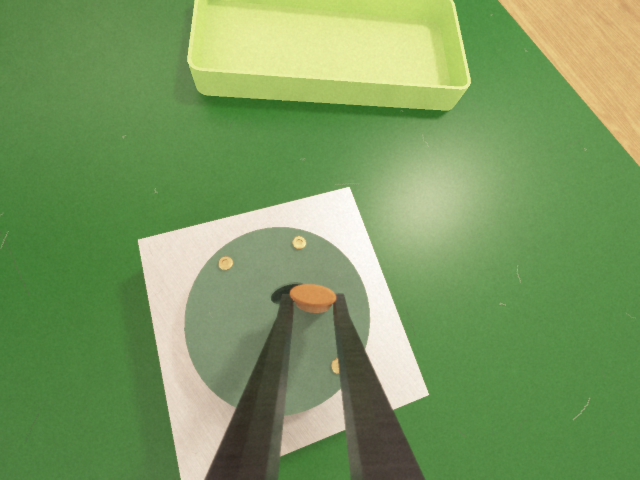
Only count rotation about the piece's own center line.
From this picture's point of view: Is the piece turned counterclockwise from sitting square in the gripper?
no
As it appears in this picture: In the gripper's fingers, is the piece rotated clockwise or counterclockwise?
clockwise
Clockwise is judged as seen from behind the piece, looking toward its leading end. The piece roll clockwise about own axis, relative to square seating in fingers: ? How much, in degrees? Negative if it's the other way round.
7
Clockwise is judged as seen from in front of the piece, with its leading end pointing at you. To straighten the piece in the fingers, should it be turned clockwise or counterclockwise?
clockwise
